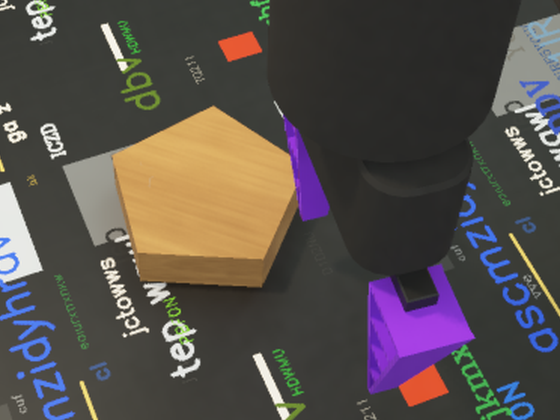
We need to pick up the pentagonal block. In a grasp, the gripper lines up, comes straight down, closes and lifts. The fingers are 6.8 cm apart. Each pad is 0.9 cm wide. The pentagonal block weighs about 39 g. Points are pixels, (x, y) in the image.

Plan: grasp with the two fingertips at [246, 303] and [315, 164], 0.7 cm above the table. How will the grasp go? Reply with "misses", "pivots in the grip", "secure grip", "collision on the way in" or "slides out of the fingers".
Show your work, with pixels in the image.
Way in: clear.
The fingers overlap it by 1.2 cm from their tips.
Width at the pads: 4.7 cm
Once gripped, the pads press on it about 20° from head-on.
Weight: about 39 g
Center of mass: [206, 200], 3.0 cm horizontally from the middle of where it's gripped
The pads can hold that.
Answer: secure grip
